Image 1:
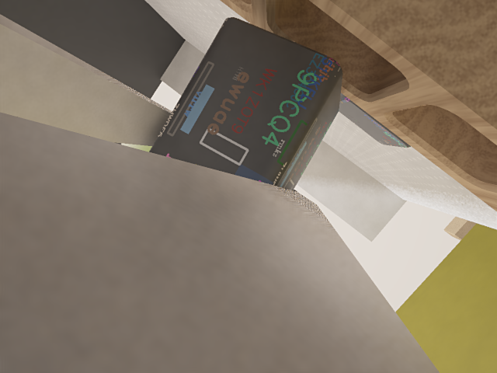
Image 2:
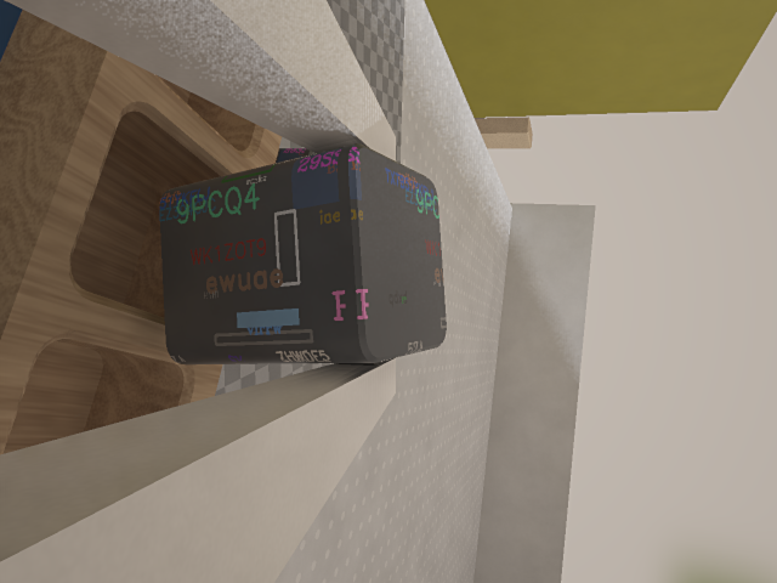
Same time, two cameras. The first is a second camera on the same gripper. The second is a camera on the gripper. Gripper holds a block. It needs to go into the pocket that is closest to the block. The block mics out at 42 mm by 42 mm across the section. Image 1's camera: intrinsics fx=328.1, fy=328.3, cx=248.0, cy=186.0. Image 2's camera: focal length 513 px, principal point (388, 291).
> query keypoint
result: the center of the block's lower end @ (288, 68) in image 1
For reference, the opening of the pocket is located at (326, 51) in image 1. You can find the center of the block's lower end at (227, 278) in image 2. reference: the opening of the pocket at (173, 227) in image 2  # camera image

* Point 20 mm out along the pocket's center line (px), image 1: (287, 104)
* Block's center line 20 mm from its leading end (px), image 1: (260, 117)
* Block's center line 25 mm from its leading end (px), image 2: (304, 269)
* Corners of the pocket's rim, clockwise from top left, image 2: (133, 99), (243, 190), (204, 330), (69, 283)
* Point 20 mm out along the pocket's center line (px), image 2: (240, 231)
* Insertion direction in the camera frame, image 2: [-0.93, -0.09, 0.35]
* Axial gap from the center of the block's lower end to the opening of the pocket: 8.3 mm
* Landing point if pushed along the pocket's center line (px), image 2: (202, 275)
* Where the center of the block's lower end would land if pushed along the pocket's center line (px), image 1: (302, 48)
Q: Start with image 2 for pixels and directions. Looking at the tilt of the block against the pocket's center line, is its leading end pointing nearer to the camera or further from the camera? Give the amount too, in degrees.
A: Further, 7.4°
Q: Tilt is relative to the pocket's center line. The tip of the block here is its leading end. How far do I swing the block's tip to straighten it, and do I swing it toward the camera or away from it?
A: 7.4°, toward the camera
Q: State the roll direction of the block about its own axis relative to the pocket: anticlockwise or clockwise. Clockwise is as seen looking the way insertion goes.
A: Anticlockwise
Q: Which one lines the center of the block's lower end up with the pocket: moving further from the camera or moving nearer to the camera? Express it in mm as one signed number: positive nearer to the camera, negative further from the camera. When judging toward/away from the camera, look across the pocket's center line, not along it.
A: 11.6
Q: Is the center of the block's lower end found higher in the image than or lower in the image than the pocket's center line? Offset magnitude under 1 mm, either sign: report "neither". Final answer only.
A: Lower
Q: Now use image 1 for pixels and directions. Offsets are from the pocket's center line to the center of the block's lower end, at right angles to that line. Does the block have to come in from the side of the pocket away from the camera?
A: Yes
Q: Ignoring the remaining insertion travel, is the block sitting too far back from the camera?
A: Yes.
